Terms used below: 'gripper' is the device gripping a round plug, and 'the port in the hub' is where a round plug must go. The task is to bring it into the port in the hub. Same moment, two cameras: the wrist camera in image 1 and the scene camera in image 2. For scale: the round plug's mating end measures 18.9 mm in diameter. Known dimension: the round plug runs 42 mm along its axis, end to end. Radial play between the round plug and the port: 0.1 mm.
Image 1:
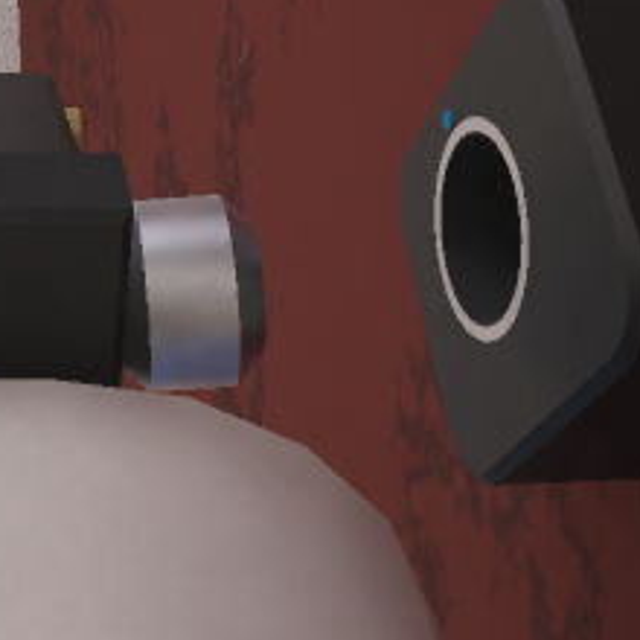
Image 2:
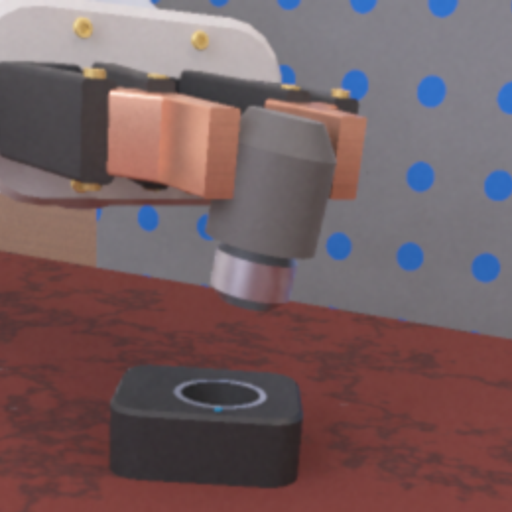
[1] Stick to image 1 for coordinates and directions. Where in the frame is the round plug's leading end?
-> (255, 287)
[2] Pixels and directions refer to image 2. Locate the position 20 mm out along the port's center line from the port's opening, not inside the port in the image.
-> (225, 310)
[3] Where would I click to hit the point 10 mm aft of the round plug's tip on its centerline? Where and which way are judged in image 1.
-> (153, 294)
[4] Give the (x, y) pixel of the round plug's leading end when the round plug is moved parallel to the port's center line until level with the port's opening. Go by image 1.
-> (468, 280)
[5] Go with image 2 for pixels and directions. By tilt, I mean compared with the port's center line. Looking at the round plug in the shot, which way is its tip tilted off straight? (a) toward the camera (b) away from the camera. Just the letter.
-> b
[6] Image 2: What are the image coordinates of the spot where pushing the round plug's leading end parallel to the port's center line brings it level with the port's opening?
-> (241, 390)
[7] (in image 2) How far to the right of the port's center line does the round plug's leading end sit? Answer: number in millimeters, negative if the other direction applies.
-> 5.1
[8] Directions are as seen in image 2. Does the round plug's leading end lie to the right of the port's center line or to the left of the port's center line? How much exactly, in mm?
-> 5.1 mm right
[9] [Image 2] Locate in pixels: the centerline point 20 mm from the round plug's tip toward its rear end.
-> (265, 216)
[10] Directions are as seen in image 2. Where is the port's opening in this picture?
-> (220, 393)
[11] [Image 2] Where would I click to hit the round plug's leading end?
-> (247, 302)
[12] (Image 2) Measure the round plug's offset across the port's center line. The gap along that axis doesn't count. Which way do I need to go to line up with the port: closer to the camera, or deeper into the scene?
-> Closer to the camera.
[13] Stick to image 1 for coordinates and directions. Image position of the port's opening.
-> (478, 228)
